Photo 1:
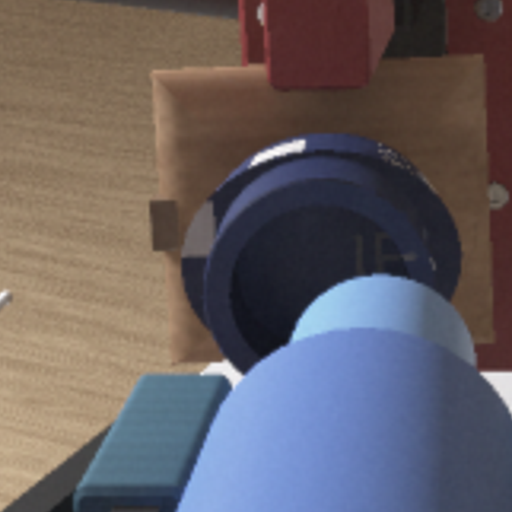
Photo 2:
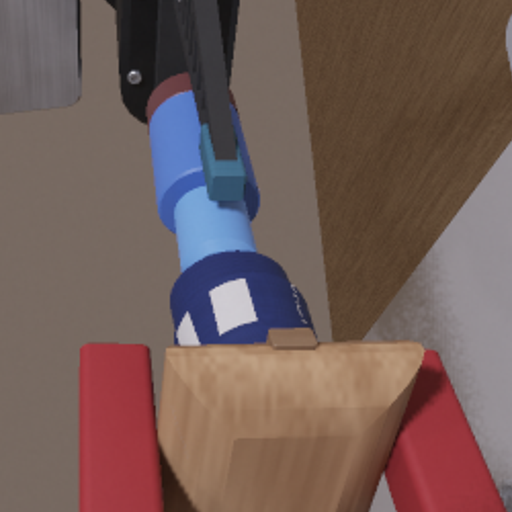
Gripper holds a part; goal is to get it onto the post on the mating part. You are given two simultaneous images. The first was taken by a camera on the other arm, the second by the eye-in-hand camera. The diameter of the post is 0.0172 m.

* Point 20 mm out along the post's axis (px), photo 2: (235, 348)
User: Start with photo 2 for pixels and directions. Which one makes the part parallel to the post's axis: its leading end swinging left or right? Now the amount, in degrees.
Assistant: Right, 4.6°
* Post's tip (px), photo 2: (221, 273)
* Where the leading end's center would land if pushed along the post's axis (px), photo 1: (304, 345)
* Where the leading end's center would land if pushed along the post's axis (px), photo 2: (220, 249)
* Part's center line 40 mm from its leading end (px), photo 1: (328, 197)
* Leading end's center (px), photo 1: (320, 292)
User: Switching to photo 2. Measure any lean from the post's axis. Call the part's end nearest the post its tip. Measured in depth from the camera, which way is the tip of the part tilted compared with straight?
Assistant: Away from the camera
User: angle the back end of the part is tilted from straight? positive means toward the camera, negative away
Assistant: +4.0°
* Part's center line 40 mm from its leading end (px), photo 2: (285, 477)
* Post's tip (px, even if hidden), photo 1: (383, 354)
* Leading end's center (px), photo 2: (229, 295)
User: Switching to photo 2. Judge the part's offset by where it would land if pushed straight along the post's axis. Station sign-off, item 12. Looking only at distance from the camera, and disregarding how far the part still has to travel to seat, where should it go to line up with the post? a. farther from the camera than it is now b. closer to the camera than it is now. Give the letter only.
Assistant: a
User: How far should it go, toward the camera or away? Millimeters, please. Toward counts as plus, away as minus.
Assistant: -7.3 mm
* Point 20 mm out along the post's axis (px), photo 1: (394, 275)
